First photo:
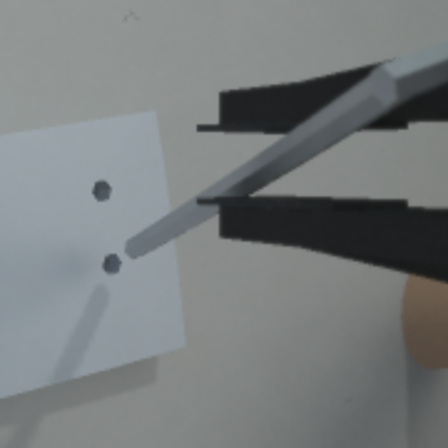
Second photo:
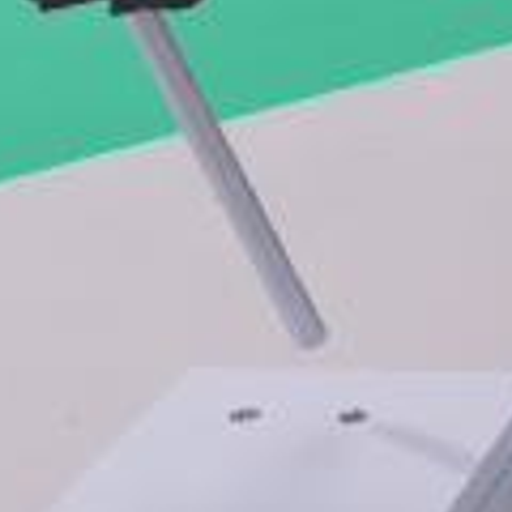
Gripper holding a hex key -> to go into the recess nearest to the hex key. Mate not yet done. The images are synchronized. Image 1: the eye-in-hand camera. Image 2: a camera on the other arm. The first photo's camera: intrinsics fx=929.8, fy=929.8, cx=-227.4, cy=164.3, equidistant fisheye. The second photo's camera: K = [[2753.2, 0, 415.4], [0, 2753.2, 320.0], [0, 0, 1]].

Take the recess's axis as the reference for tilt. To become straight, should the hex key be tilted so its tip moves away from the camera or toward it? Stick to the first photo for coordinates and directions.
It should be tilted so its tip moves toward the camera.
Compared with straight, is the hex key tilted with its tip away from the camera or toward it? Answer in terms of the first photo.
It's tilted with its tip away from the camera.
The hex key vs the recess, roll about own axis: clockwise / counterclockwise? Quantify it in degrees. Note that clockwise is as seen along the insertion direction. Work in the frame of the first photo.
Hard to tell from this view: somewhere between 14.0 deg clockwise and 18.0 deg counterclockwise. I'd look again from closer, or from another side.
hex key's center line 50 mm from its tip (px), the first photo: (270, 164)
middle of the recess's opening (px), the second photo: (353, 417)
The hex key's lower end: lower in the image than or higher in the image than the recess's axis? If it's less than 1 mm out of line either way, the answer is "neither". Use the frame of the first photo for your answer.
higher
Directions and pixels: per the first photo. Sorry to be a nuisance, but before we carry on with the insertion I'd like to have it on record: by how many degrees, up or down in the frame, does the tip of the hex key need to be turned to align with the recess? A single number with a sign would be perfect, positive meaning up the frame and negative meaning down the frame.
+11.0°
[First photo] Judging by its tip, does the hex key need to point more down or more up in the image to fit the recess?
up
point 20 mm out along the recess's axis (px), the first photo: (181, 272)
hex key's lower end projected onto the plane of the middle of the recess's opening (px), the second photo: (324, 418)
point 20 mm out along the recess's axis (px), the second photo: (330, 235)
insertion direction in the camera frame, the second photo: [0.11, 0.93, 0.34]
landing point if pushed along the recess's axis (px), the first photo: (106, 246)
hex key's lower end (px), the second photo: (314, 342)
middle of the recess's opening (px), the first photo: (111, 264)
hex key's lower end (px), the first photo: (134, 248)
